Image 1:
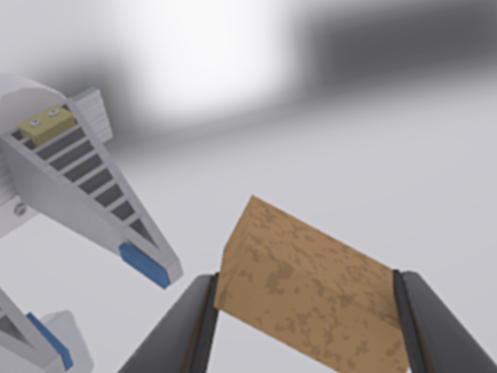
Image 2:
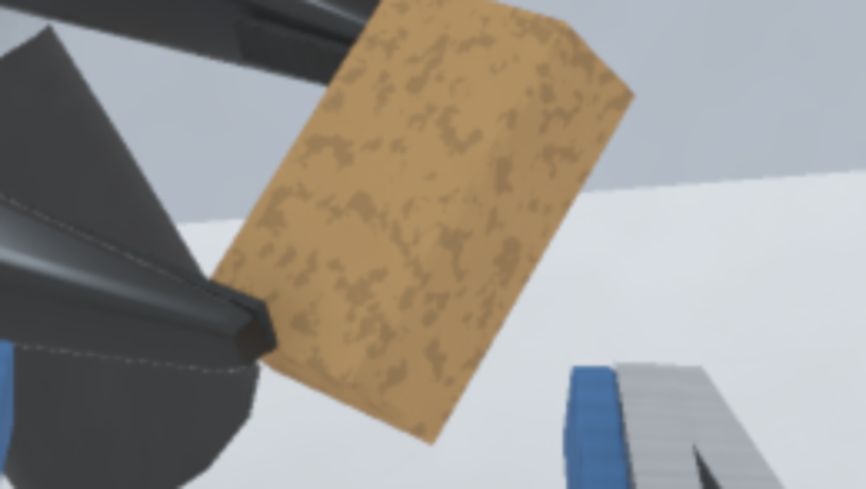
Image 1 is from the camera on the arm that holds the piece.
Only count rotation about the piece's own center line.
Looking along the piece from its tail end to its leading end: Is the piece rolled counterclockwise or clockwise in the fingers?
clockwise
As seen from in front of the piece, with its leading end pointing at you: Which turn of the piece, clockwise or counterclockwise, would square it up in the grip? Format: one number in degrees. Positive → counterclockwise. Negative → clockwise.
-29.7
